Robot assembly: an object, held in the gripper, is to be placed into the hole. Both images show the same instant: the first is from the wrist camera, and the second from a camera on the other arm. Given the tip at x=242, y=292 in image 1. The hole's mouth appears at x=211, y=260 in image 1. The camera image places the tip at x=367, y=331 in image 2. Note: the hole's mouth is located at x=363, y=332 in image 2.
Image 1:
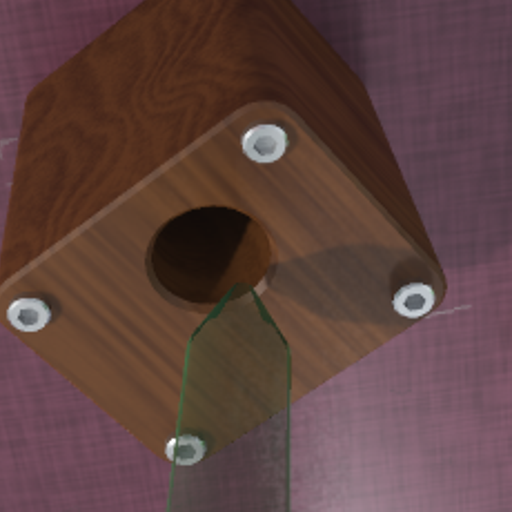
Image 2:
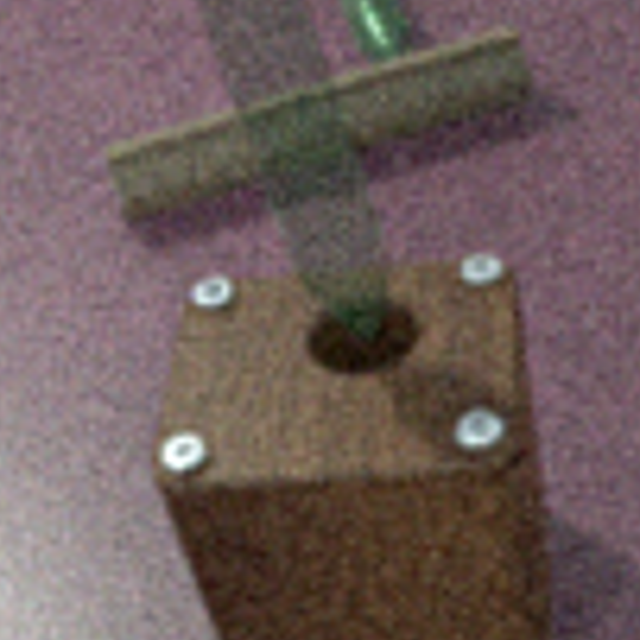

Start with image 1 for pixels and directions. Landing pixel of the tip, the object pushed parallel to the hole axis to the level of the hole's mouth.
x=239, y=273
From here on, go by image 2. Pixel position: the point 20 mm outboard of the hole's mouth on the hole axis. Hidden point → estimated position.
x=341, y=230
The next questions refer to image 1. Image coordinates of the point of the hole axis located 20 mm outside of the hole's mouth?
x=224, y=361
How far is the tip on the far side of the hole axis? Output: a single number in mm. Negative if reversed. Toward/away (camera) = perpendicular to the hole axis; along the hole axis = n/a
2.9
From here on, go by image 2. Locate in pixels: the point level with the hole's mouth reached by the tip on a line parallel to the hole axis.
x=372, y=351
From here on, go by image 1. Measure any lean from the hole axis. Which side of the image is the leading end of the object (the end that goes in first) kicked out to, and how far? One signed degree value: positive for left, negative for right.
-8°
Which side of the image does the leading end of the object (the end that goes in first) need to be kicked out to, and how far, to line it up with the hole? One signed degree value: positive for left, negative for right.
8°
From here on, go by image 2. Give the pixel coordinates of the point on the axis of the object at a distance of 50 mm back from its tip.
x=265, y=40
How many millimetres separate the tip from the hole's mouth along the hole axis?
4.0 mm
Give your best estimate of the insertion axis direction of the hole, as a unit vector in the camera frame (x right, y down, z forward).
[0.06, 0.69, 0.72]
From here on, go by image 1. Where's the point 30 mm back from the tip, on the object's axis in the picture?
x=231, y=467
